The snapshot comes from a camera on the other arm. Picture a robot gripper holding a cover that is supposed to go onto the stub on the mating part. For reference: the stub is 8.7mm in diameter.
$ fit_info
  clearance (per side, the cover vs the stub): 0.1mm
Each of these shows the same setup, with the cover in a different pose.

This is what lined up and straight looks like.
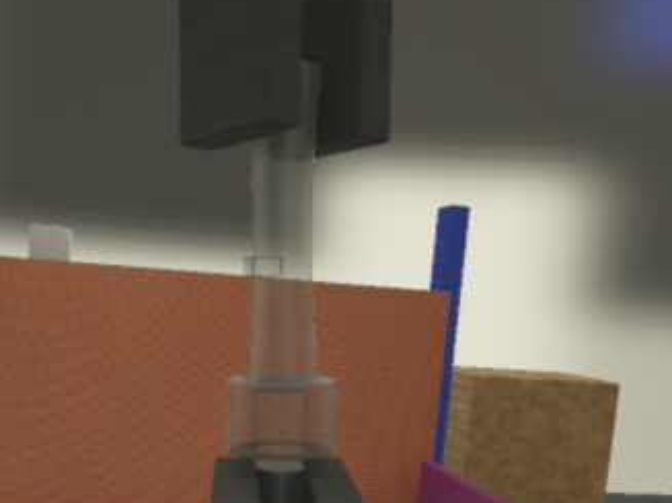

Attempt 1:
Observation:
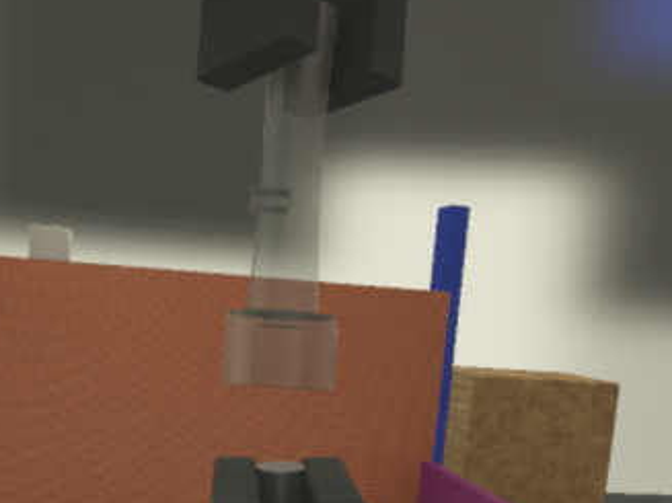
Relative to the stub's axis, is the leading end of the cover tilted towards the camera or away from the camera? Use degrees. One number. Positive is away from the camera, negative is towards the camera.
-7

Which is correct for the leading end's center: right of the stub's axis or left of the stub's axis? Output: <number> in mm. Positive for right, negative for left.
-0.6
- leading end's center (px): [277, 387]
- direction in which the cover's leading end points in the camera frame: [-0.07, 1.00, -0.01]

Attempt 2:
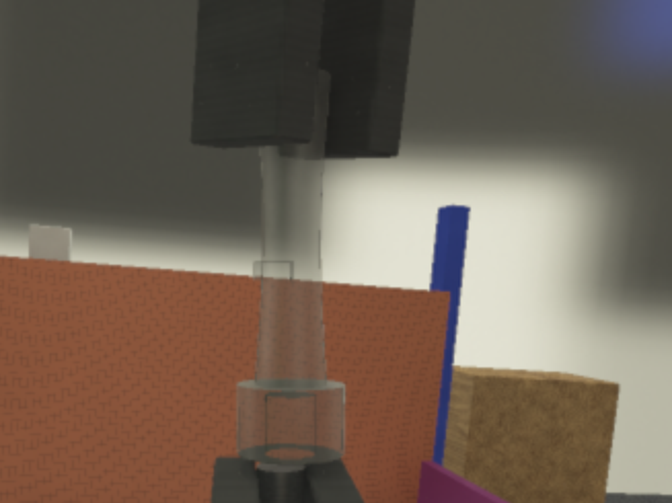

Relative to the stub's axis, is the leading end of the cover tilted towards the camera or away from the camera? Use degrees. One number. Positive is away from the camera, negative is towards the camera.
0

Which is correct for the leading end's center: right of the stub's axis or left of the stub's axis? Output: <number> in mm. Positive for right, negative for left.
1.7
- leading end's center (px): [290, 453]
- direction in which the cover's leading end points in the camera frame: [0.00, 0.99, 0.10]

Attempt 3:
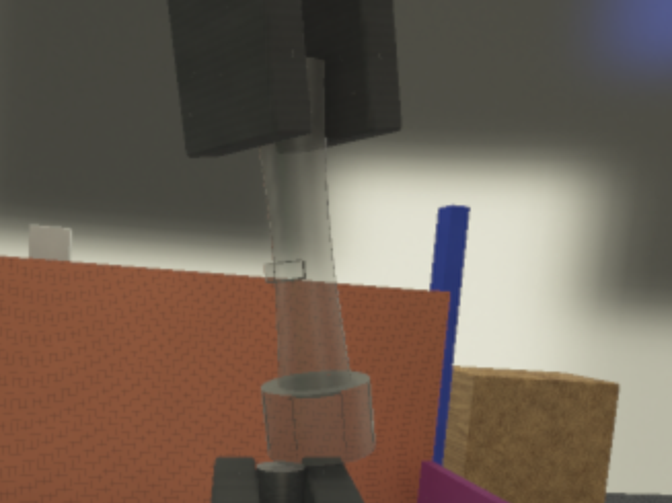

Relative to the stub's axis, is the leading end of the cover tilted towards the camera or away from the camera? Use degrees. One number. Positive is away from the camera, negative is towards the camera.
6

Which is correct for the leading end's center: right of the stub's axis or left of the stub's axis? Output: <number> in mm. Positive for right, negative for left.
7.3
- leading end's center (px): [321, 450]
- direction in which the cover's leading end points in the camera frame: [0.11, 0.98, 0.19]

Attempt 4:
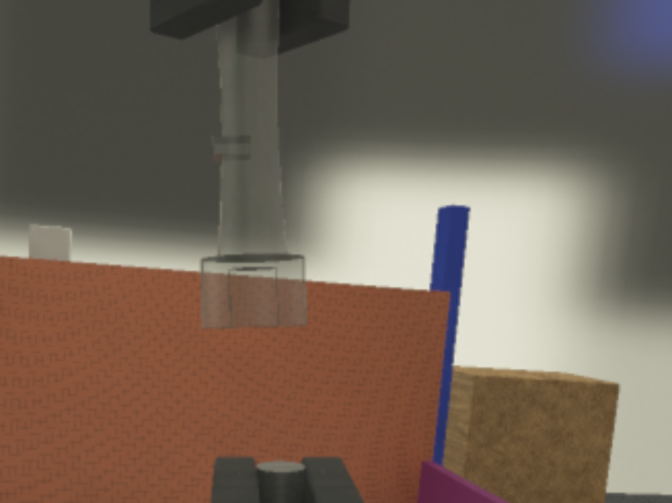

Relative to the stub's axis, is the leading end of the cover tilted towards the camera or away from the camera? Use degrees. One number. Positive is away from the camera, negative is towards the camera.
-2

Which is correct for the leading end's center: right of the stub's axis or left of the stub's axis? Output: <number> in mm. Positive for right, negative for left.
-4.9
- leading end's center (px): [254, 327]
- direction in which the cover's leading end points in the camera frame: [0.02, 1.00, 0.06]

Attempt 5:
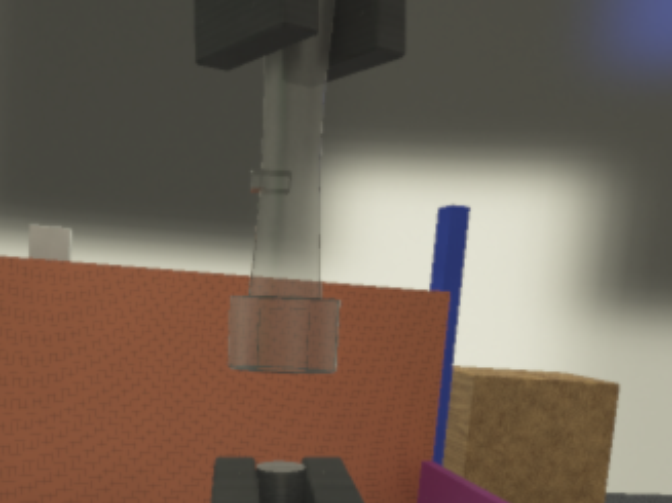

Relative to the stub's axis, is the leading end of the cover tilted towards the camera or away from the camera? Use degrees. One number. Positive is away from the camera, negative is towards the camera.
-2

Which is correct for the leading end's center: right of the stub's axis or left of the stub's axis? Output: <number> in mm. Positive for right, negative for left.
0.1
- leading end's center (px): [281, 369]
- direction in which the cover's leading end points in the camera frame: [-0.04, 1.00, 0.07]

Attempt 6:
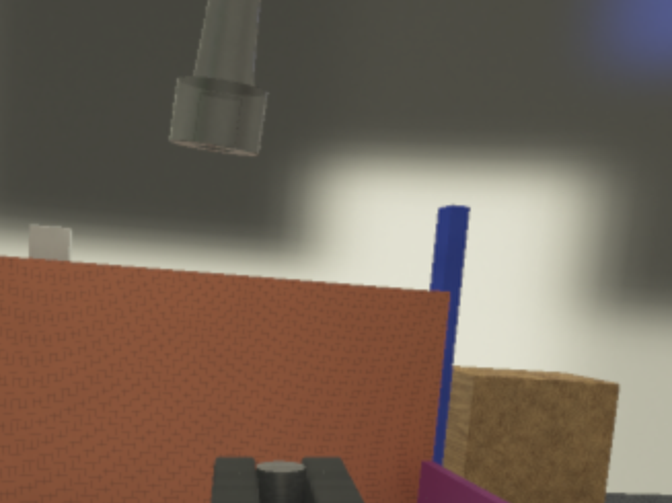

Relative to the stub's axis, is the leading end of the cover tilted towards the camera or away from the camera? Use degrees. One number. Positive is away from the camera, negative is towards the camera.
7

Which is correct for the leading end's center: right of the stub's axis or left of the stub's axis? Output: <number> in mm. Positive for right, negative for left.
-13.1
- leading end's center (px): [213, 148]
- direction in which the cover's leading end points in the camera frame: [-0.15, 0.97, 0.21]

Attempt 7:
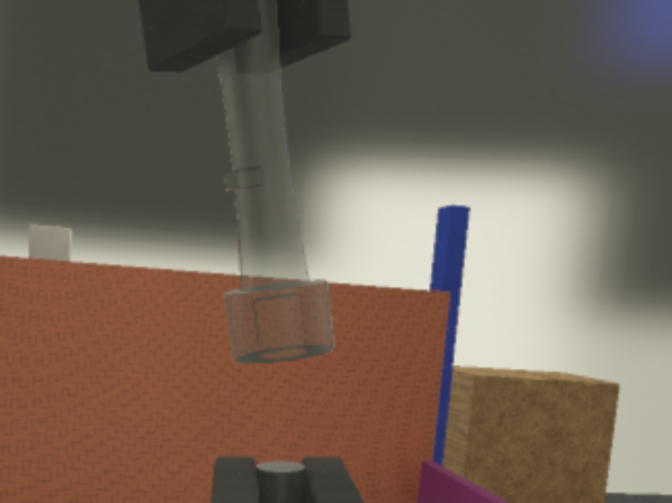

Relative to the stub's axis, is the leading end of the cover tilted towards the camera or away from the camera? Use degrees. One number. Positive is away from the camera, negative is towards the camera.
4

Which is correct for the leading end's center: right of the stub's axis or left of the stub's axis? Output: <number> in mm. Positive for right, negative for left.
0.4
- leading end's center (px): [283, 353]
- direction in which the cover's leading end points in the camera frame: [0.13, 0.98, 0.17]
